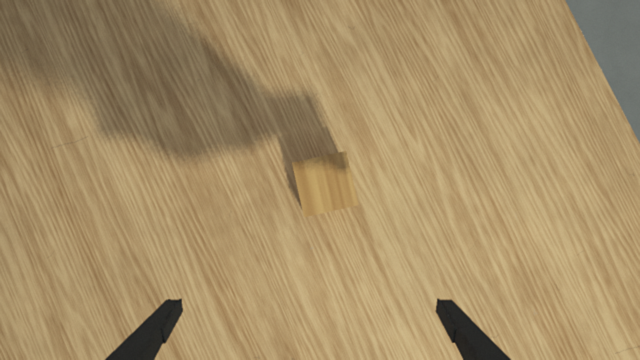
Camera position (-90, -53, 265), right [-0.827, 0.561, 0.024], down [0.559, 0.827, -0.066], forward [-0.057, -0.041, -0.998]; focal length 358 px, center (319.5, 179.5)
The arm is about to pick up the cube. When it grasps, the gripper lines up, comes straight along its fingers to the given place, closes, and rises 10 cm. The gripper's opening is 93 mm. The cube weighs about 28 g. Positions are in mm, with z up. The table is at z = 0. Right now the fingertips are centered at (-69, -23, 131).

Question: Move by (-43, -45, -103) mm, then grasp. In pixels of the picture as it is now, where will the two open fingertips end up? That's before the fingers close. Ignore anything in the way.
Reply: (255, 166) and (395, 167)

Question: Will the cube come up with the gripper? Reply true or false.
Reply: true

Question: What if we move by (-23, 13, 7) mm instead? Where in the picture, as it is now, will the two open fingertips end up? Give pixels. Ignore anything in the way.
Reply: (252, 304) and (517, 304)

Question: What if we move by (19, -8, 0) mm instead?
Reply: (126, 317) and (382, 317)
